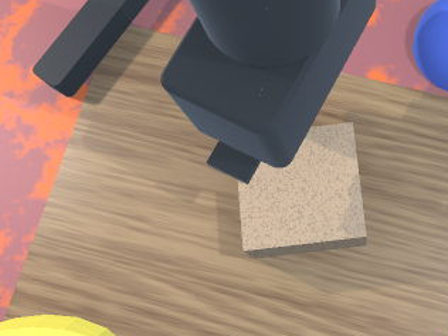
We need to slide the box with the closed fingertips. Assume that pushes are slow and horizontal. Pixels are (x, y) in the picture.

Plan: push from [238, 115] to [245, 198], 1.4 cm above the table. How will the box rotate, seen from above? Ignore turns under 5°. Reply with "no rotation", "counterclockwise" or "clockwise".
counterclockwise
